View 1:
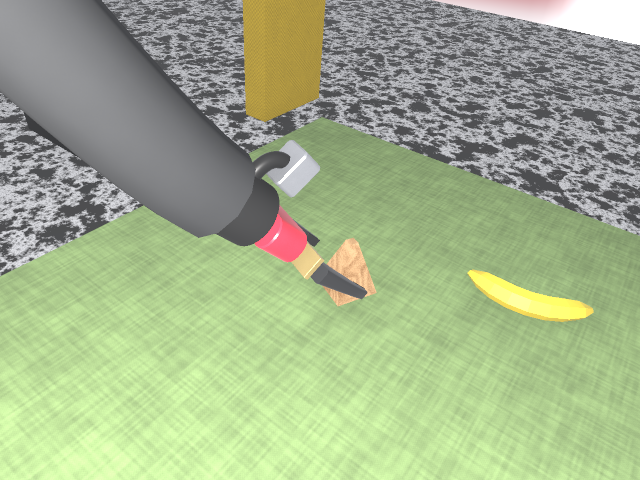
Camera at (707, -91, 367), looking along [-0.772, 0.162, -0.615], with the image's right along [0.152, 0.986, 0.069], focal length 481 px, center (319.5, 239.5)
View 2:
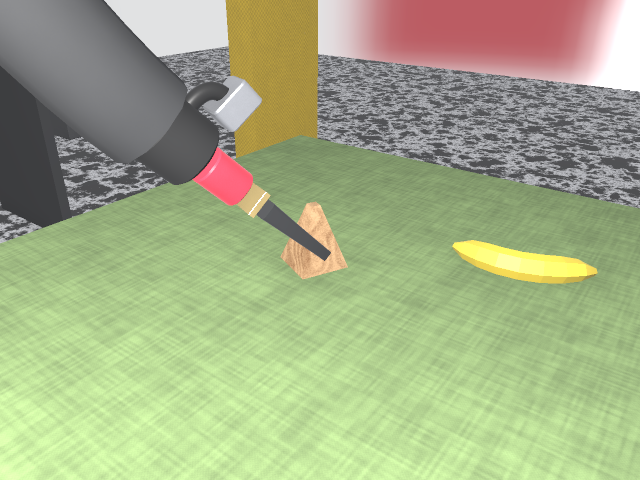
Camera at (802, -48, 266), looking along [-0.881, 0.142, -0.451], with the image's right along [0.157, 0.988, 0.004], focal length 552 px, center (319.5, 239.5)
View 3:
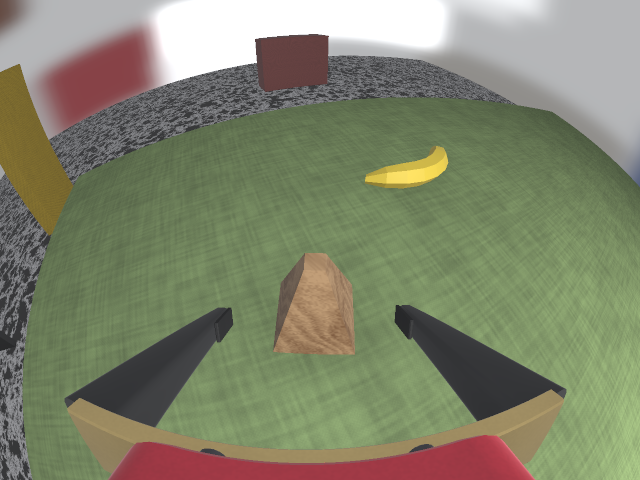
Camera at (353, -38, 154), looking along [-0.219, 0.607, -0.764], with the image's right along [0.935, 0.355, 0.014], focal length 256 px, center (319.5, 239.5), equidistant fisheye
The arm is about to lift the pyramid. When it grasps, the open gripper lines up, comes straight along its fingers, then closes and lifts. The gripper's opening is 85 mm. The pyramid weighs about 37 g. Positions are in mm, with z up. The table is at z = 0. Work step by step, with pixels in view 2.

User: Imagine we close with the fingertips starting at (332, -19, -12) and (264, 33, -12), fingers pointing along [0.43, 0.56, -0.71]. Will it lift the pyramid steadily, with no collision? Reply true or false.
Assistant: Open fingertips: (273, 277) and (314, 243)
Their height above the table: -12 mm
Way in: a finger hits the table at (301, 229).
Answer: false
